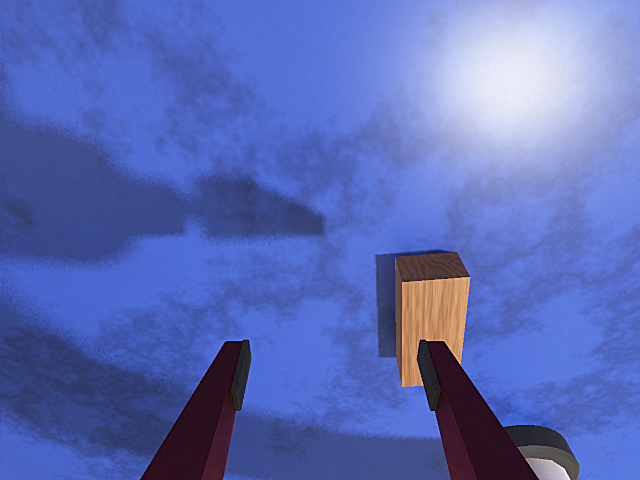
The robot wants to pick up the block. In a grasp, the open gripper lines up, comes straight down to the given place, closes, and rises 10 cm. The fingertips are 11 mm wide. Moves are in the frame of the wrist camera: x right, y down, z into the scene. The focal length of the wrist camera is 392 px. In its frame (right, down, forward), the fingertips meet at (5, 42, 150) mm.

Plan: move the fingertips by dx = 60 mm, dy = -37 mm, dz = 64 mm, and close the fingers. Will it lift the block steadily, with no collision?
No.

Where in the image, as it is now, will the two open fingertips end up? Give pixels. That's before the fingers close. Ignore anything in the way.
(381, 248) and (499, 248)

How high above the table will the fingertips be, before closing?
10 mm

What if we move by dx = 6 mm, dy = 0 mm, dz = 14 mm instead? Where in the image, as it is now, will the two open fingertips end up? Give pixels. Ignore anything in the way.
(271, 339) and (424, 339)

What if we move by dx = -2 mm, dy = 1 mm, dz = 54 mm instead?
(265, 322) and (388, 322)
